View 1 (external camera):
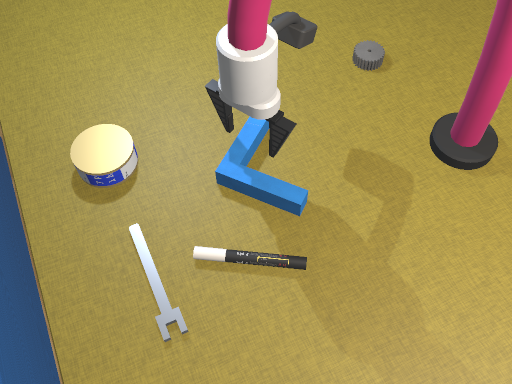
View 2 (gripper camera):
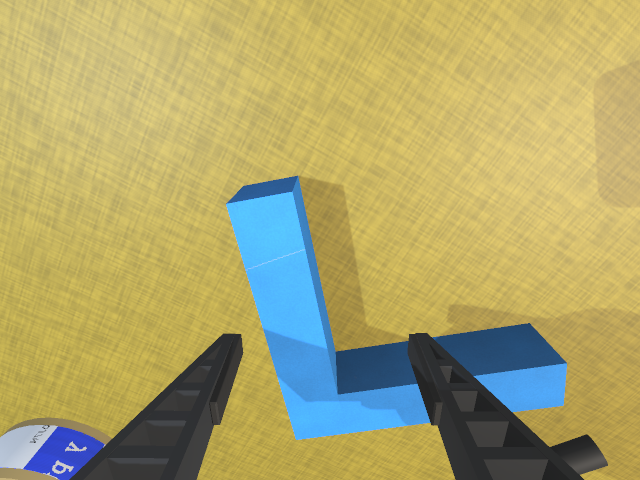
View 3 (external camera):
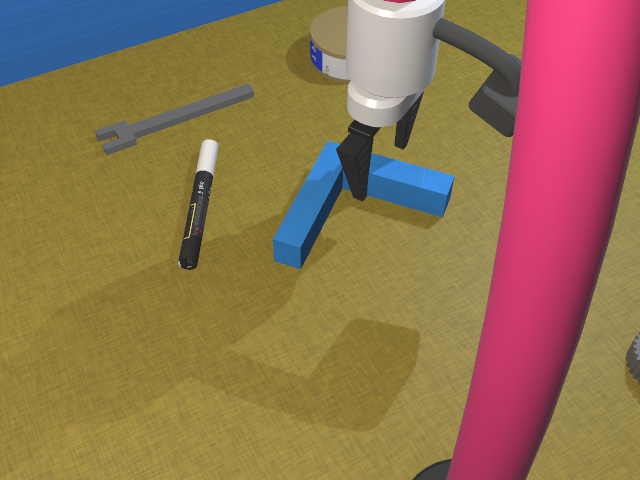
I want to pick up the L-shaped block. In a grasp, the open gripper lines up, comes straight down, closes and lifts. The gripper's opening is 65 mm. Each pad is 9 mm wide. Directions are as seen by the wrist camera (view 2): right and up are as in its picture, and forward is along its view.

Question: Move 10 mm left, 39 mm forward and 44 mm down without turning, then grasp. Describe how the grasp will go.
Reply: A finger hits the L-shaped block on the way in.
